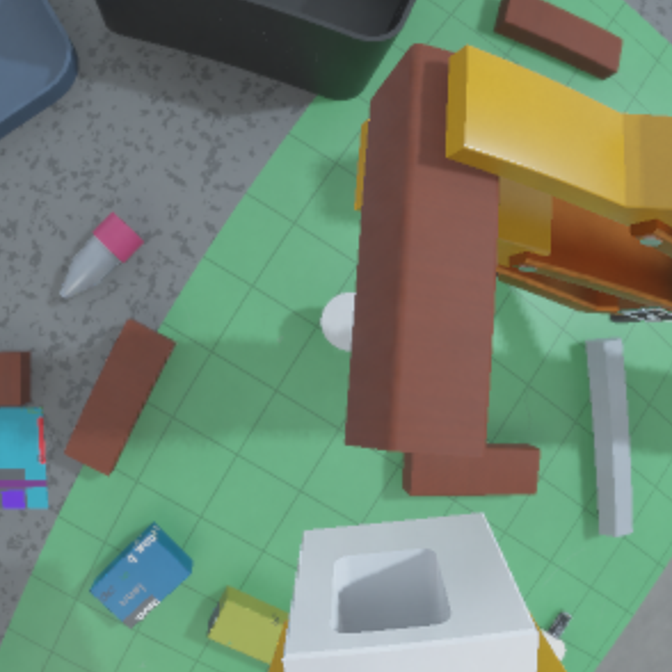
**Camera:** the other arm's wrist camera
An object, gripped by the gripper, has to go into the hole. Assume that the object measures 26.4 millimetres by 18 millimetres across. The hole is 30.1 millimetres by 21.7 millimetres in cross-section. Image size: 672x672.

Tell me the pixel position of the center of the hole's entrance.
[387, 586]
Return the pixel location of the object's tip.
[409, 450]
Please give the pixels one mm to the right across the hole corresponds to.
5.2
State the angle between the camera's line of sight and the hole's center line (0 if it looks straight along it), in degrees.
60°
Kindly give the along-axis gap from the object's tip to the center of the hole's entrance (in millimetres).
26 mm
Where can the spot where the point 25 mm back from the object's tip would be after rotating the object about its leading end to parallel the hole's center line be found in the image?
[397, 312]
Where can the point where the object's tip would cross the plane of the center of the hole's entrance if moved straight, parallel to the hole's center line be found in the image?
[419, 579]
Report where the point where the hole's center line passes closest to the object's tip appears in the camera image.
[374, 457]
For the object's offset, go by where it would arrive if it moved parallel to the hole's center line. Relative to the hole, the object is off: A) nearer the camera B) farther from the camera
B
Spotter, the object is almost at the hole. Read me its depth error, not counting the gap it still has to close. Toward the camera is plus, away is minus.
-2 mm
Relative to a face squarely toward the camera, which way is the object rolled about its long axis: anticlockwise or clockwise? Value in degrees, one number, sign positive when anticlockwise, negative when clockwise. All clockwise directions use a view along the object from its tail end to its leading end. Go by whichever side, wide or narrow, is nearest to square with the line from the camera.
22
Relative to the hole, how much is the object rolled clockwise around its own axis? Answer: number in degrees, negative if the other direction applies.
-17
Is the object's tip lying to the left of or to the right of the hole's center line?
right
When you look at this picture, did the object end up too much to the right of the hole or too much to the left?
right
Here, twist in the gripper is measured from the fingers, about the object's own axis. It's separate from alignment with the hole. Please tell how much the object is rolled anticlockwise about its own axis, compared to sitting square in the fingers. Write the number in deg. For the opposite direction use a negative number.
-10
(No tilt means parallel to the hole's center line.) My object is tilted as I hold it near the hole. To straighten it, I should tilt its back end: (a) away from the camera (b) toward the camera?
b
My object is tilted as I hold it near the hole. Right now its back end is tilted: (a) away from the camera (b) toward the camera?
a
